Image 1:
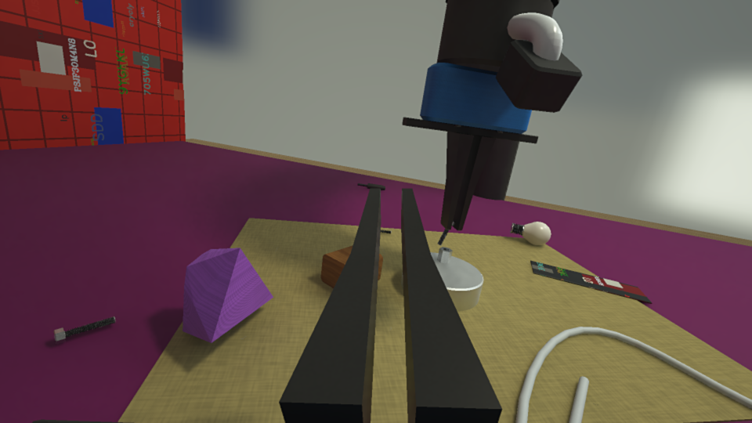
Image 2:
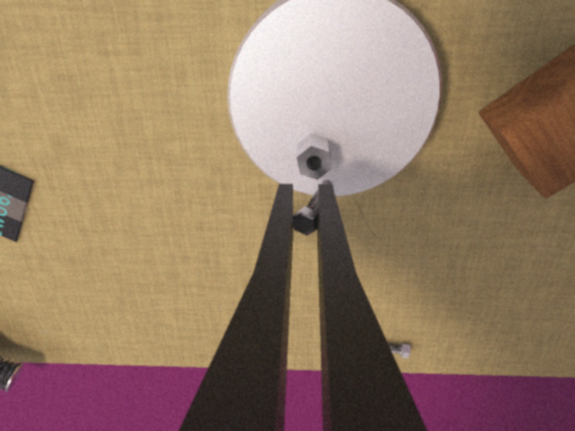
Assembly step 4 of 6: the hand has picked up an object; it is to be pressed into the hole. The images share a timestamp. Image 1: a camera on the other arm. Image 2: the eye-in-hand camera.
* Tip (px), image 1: [439, 244]
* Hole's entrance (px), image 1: [446, 249]
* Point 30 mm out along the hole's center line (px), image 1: [453, 216]
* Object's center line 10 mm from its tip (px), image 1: [444, 234]
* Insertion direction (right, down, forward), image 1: [-0.14, 0.95, 0.29]
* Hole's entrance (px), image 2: [314, 163]
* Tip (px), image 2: [327, 185]
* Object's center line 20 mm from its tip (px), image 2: [307, 217]
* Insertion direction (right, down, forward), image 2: [0.04, -0.51, 0.86]
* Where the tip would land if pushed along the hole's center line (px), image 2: [327, 182]
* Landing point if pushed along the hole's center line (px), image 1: [438, 246]
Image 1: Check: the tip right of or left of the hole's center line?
Left
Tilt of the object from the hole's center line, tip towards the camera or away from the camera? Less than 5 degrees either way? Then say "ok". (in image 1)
Towards
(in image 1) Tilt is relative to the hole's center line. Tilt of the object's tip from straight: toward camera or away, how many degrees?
Toward, 8°
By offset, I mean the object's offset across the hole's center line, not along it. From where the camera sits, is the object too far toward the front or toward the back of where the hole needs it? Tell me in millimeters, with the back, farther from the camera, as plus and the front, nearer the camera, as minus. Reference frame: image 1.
+4.1 mm
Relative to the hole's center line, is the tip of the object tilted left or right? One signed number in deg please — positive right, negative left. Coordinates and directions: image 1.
-15
